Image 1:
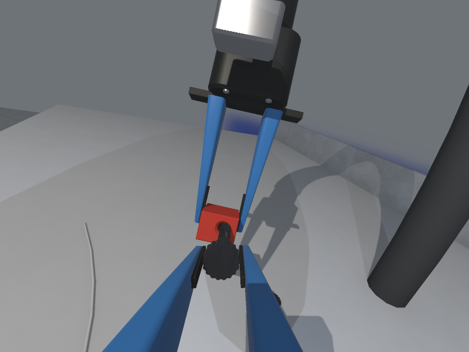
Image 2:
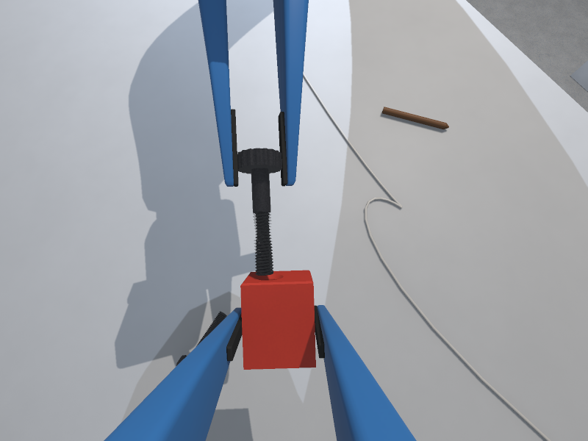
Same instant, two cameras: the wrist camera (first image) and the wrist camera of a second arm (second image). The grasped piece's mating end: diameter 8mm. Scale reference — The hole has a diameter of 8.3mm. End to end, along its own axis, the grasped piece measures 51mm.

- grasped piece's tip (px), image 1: [225, 227]
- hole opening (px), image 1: [222, 228]
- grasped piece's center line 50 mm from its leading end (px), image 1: [221, 261]
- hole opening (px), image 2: [269, 277]
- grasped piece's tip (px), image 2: [264, 274]
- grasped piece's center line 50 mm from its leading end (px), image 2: [259, 157]
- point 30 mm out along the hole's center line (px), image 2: [267, 207]
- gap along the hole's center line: 2 mm
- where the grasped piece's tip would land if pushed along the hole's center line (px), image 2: [264, 278]
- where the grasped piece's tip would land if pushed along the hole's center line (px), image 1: [225, 227]
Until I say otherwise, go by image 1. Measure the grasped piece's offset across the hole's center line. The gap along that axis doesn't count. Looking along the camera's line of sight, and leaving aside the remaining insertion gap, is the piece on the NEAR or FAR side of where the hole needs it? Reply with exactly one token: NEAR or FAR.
NEAR
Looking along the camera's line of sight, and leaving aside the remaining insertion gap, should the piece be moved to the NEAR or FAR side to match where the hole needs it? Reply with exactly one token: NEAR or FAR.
FAR
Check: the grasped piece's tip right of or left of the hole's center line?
right
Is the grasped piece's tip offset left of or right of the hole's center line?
right
